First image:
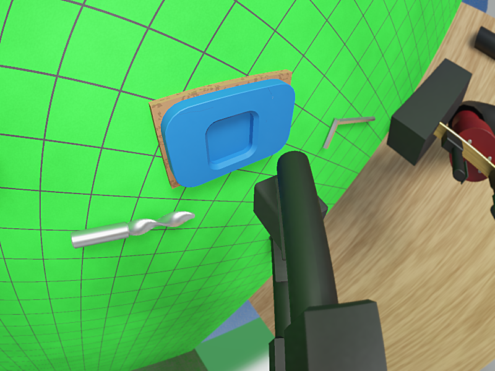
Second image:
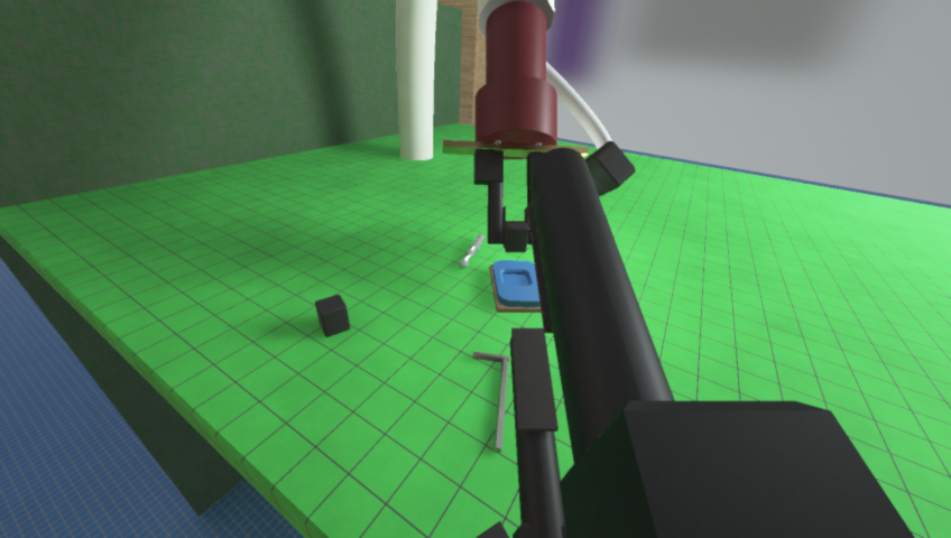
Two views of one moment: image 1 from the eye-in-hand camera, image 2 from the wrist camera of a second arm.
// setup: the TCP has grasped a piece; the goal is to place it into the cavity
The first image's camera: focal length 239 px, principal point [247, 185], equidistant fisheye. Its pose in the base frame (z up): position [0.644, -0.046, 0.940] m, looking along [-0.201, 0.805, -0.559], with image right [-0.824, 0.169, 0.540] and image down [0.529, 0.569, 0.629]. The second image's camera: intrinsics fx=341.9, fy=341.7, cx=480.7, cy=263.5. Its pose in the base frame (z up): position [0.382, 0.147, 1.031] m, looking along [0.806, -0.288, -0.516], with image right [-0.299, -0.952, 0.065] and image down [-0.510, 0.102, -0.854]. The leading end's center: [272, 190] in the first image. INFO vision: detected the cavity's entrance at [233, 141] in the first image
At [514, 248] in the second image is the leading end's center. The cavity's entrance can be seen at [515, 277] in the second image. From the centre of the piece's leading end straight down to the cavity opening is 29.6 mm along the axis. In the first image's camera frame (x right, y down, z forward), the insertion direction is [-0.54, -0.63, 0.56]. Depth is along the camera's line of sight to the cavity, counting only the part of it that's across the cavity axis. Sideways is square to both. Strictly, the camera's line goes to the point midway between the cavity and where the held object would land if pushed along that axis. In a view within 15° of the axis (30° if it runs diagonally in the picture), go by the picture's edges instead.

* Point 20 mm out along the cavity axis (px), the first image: [258, 166]
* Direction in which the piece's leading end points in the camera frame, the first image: [-0.49, -0.66, 0.58]
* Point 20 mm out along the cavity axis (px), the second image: [518, 258]
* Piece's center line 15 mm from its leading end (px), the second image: [515, 232]
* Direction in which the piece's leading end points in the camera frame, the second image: [-0.05, 0.88, 0.47]
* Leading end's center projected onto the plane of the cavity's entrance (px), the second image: [510, 277]
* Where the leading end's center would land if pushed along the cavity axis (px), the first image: [234, 149]
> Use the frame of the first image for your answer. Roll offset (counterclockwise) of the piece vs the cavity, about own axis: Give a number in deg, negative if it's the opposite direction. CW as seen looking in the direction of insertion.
2
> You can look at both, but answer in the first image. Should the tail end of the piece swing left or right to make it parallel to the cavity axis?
Right
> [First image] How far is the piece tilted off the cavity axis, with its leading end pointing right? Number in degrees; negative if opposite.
3
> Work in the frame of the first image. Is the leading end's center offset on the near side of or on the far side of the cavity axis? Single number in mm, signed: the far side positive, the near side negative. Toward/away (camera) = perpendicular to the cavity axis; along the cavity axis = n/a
4.6
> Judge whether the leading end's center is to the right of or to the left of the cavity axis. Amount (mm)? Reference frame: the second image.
5.0 mm left
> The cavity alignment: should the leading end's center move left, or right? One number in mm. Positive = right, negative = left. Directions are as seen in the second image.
5.0
